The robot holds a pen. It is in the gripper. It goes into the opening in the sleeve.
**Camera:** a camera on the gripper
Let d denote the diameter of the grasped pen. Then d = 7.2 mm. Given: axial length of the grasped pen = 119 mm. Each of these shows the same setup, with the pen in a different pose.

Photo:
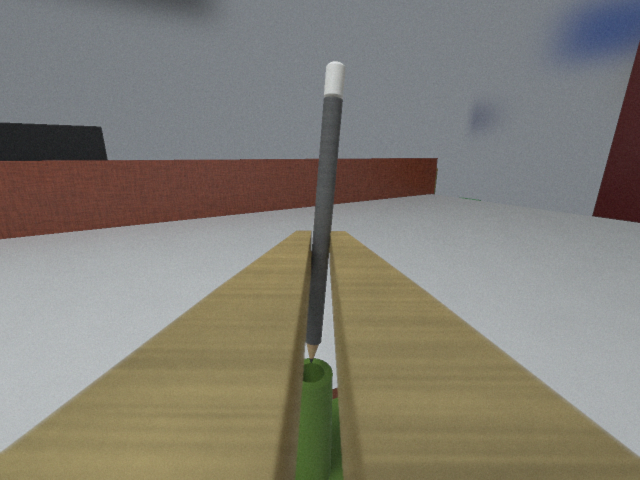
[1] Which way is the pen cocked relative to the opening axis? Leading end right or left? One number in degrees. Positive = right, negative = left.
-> -5

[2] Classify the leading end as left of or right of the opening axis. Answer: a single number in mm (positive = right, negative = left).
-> 0.2

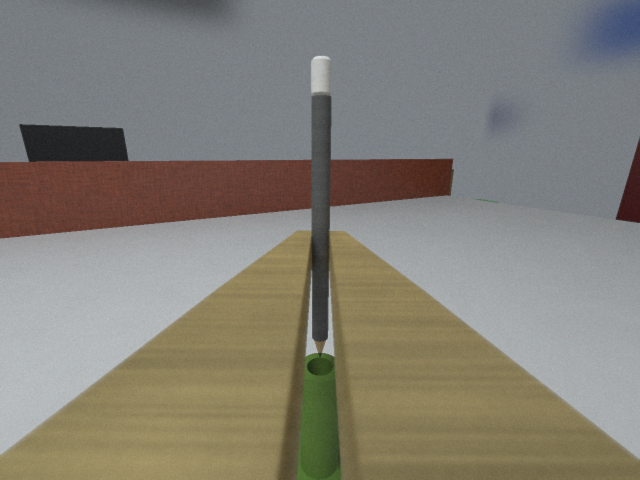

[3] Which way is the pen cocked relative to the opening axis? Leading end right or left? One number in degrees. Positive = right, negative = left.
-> 0

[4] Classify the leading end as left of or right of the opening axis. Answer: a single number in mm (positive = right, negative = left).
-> 0.1

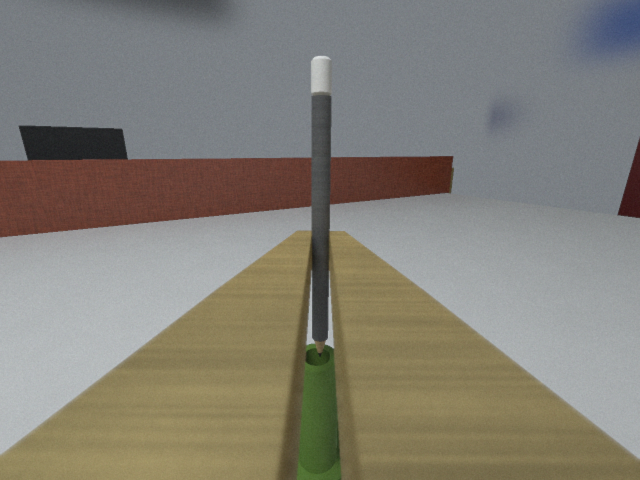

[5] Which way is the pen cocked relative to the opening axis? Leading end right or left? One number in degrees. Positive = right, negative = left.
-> 0

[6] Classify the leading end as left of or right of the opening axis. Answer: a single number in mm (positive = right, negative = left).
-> 1.5

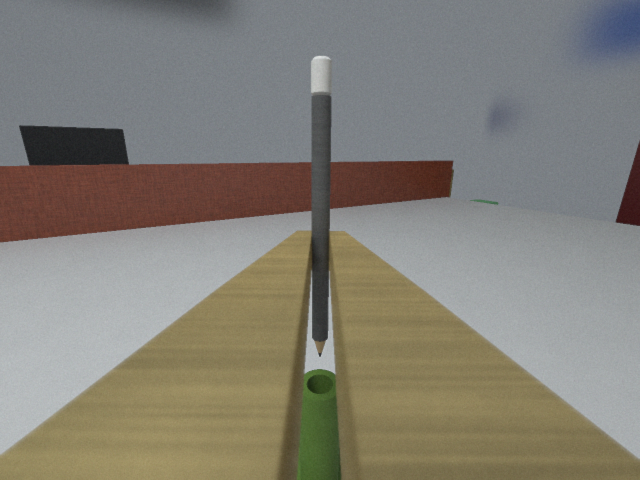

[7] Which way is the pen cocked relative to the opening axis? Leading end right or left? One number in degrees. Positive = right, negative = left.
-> 0

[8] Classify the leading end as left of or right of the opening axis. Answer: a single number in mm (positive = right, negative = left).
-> 0.0

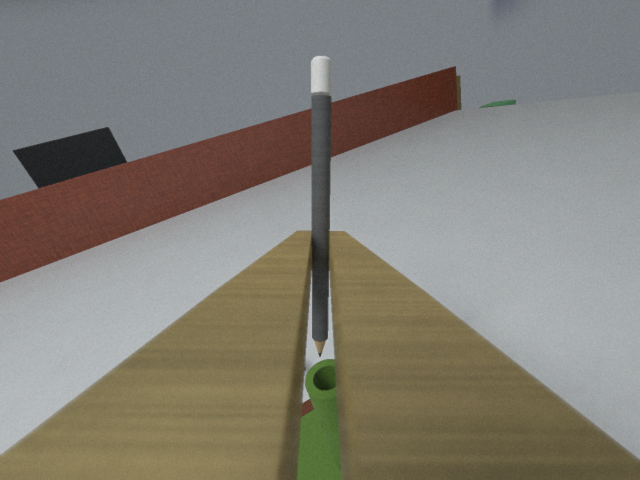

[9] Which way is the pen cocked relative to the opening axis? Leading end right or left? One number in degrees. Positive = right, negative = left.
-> -16

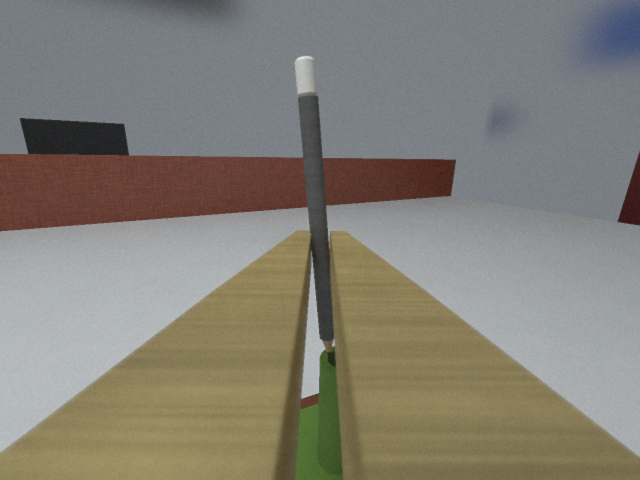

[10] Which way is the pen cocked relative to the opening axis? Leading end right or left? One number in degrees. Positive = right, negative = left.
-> 6

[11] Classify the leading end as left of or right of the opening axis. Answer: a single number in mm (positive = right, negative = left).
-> -5.5

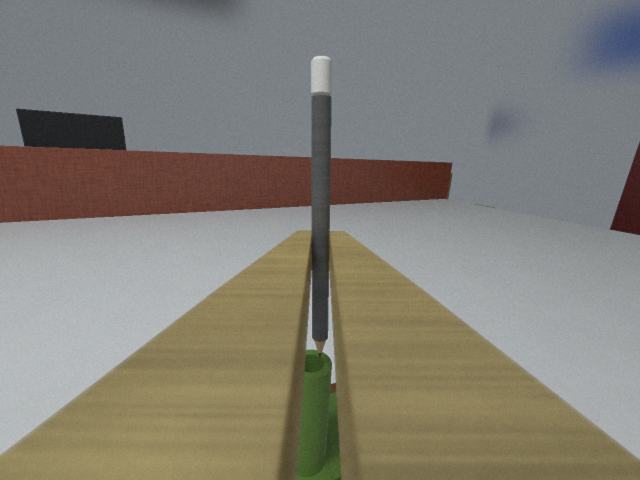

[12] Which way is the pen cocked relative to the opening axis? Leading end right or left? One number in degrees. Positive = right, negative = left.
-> 2

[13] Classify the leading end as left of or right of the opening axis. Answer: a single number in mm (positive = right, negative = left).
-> 4.0

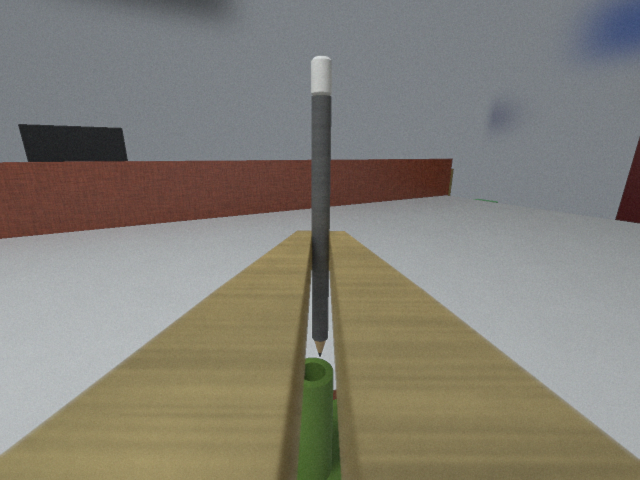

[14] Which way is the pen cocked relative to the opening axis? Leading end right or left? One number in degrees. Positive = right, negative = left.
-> 0

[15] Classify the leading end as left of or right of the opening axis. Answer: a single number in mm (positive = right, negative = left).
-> 3.5
